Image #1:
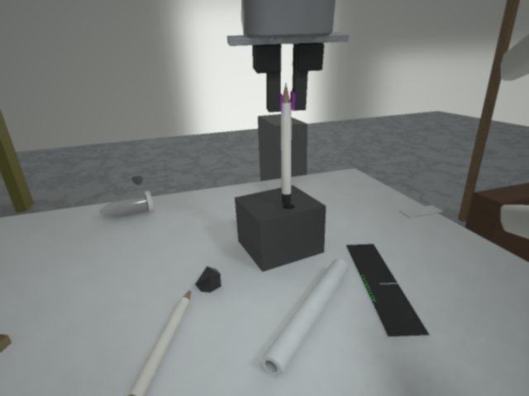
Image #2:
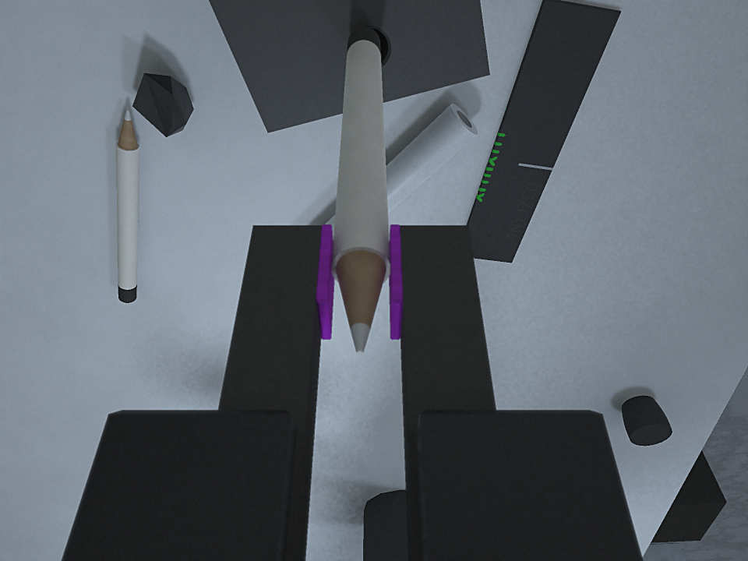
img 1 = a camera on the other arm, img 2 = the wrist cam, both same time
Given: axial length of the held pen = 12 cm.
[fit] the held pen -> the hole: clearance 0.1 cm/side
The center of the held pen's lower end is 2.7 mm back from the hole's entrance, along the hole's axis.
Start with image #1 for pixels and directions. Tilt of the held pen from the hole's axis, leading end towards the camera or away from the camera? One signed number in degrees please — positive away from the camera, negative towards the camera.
0
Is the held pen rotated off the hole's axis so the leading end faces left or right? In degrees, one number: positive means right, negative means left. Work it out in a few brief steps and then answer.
Leading end at (286, 203)
50 mm back along its center line: (286, 157)
If it were straight, that would be at (285, 157)
The difference has a component of 0.4 px right
At about 1.01 px/mm, that's 0.4 / 1.01 = 0.4 mm
Its tail end leans asin(0.4 / 50) = 0° that way
=> 0
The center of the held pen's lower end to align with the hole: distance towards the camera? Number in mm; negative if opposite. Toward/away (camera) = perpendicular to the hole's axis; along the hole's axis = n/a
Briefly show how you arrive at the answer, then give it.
Image #1: leading end at (286, 203), hole at (288, 206)
Image #2: leading end at (364, 42), hole at (369, 48)
Let g be the gap along the axis, d the offset away from image #1's camera, and s the offset to the right in image #1
s ≈ -2.1 mm
In image #1 it looks 3.5 mm out along the axis: 0.91 g + 0.42 d = 3.5
In image #2 it looks -1.8 mm out along the axis: 0.34 g - 0.92 d + 0.19 s = -1.8
Solving: g = 2.7 mm, d = 2.5 mm
=> 2.5
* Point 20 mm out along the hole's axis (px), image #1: (288, 188)
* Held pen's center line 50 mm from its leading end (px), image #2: (363, 120)
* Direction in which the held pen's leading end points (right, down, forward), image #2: [-0.01, -0.68, 0.73]
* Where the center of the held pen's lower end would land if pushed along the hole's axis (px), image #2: (364, 39)
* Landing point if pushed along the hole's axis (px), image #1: (286, 205)
